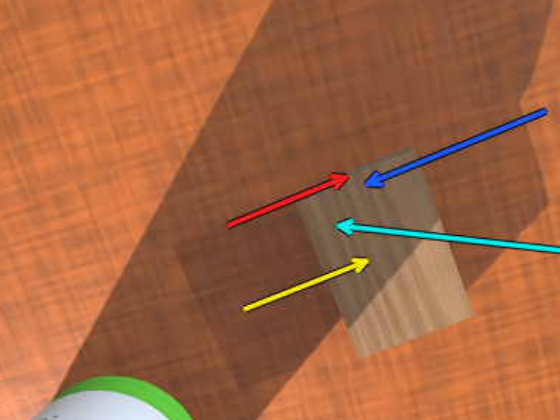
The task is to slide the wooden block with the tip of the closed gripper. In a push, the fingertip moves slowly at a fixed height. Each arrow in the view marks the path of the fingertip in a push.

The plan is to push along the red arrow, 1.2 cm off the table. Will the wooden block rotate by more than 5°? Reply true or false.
true
